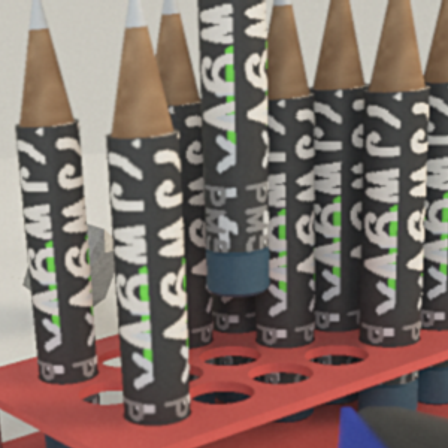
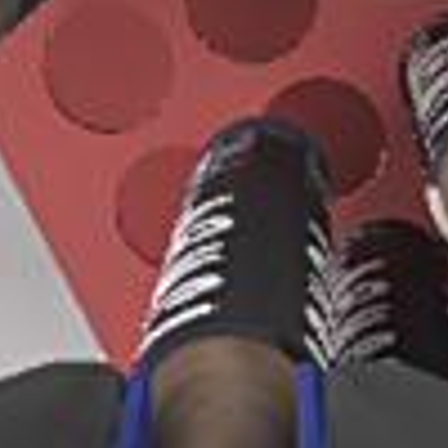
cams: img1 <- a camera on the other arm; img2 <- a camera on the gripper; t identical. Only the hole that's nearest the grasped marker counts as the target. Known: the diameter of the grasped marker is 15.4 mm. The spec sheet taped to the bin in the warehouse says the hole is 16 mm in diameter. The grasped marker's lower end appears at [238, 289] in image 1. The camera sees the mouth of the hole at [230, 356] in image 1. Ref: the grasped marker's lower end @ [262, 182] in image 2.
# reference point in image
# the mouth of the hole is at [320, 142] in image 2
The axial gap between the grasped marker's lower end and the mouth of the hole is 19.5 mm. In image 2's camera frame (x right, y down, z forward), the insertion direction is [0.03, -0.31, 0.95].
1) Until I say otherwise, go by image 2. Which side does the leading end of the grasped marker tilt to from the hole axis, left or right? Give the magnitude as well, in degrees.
0°
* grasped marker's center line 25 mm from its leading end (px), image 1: [235, 189]
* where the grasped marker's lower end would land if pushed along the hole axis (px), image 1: [240, 363]
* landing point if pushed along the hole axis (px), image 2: [266, 149]
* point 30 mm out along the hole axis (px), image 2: [320, 194]
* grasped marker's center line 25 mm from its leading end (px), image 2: [254, 233]

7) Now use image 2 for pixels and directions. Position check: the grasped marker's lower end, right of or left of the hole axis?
left

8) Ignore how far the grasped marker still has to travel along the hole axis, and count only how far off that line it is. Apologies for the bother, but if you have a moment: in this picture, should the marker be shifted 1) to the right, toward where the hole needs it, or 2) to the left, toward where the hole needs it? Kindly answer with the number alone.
1

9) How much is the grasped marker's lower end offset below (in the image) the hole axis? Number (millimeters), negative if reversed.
1

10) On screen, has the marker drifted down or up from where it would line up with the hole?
Down
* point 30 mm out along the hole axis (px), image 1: [227, 243]
